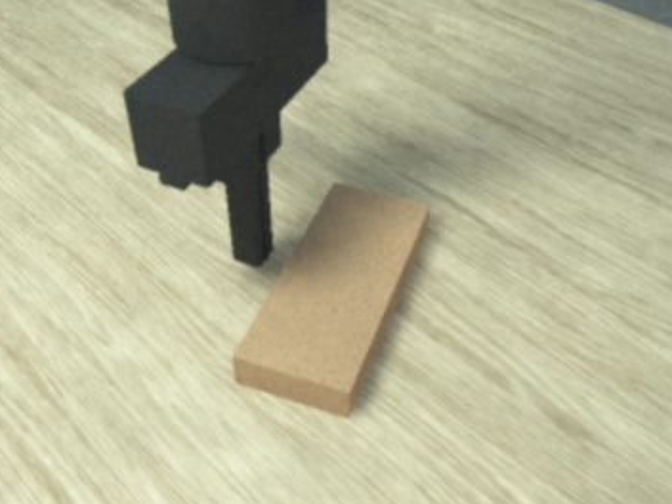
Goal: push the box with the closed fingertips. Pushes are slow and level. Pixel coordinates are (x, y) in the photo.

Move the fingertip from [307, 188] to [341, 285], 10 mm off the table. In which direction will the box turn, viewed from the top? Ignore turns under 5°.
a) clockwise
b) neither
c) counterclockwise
a
